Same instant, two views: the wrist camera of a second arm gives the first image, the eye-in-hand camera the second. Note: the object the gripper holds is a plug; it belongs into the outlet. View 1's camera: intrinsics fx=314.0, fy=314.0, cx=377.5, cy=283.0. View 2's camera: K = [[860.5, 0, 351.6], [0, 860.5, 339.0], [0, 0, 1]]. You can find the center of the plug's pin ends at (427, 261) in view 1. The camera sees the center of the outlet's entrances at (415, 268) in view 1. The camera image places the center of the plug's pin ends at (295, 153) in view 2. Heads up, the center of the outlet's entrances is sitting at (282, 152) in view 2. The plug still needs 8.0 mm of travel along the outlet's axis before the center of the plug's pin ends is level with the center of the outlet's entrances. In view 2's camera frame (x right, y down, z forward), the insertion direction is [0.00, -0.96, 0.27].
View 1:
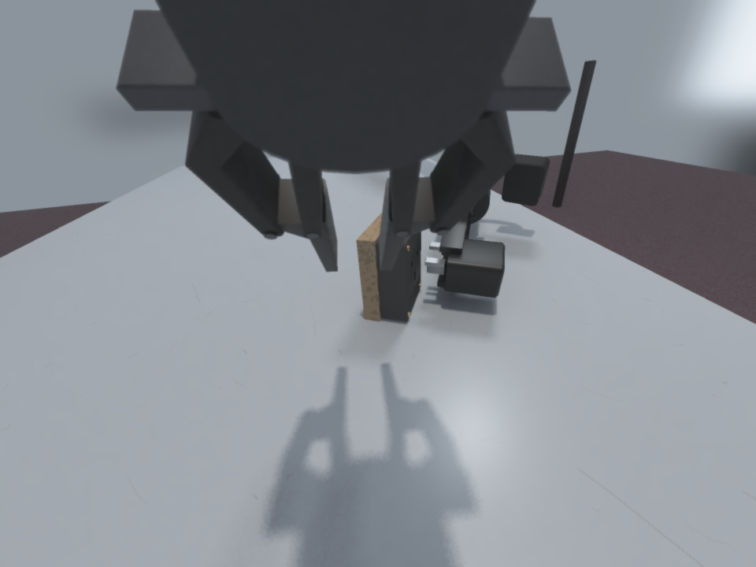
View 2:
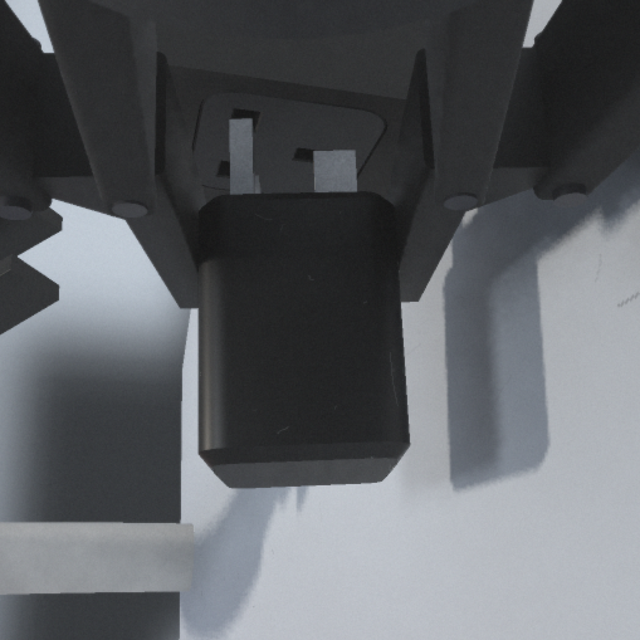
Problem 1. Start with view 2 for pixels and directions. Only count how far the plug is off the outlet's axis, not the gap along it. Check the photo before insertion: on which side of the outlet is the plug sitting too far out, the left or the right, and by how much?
The right, 3 mm

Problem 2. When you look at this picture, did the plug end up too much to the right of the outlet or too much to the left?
right

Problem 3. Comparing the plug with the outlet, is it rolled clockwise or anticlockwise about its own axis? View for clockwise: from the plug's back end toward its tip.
Anticlockwise

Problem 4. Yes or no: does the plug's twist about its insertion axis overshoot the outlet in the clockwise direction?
No

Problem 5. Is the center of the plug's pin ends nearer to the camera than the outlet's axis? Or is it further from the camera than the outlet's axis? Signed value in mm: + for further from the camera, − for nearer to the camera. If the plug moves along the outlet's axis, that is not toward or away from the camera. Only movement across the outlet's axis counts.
-15

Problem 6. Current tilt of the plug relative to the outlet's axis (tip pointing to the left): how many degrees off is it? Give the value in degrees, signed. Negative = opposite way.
3
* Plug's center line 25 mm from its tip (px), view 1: (456, 265)
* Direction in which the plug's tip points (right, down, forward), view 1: [-0.96, -0.14, 0.26]
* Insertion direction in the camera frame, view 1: [-0.95, -0.11, 0.29]
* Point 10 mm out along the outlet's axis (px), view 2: (281, 195)
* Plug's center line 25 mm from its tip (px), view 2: (299, 274)
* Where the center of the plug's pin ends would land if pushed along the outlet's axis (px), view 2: (296, 117)
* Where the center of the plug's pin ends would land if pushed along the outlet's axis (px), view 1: (418, 260)

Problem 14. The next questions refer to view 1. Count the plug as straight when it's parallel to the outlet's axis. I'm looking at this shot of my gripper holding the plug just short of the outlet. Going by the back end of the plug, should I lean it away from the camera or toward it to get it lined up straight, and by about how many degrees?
Toward the camera, 2°

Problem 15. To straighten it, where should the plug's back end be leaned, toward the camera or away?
It should be leaned toward the camera.
